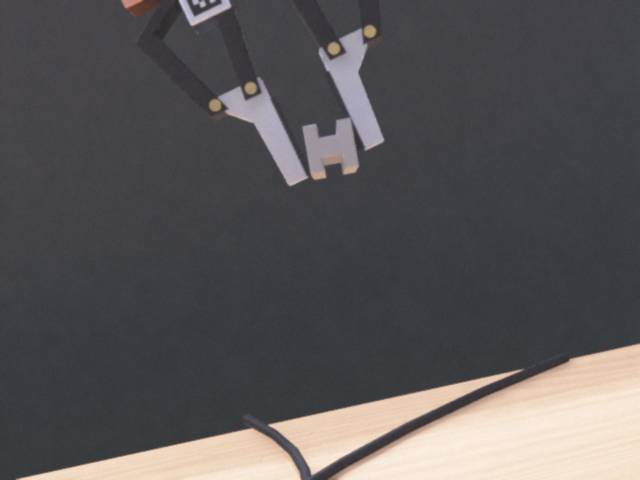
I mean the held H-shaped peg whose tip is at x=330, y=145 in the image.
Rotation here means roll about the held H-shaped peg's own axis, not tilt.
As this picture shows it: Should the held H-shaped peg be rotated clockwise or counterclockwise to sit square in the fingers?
Counterclockwise
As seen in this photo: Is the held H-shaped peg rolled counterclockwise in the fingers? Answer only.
No
